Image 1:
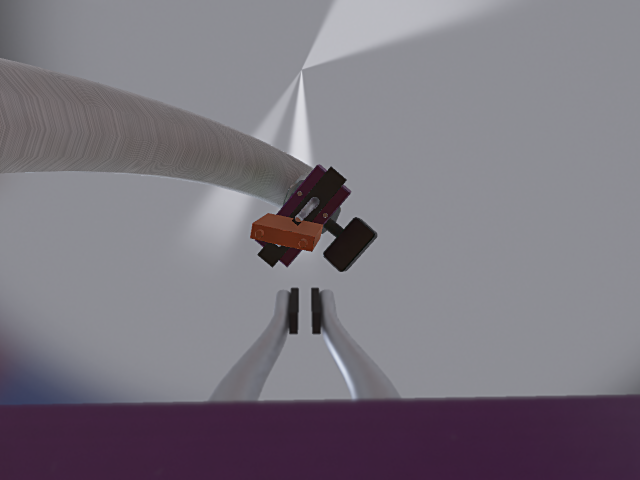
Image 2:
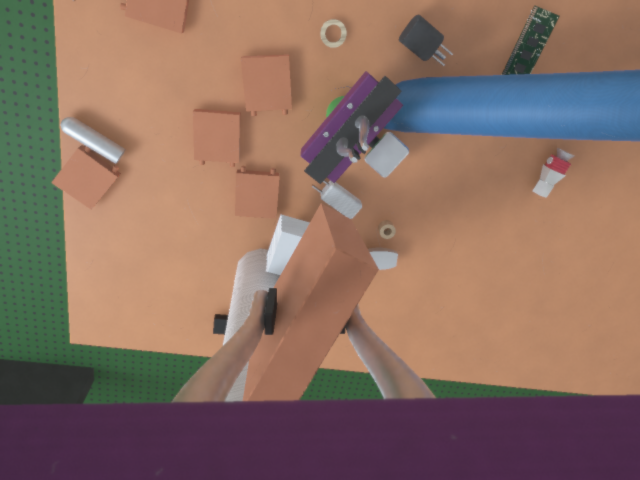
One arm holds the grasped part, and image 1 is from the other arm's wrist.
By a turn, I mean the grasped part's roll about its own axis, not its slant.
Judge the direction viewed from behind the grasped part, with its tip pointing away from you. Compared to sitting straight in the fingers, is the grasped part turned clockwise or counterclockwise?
clockwise

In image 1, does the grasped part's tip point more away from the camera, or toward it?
toward
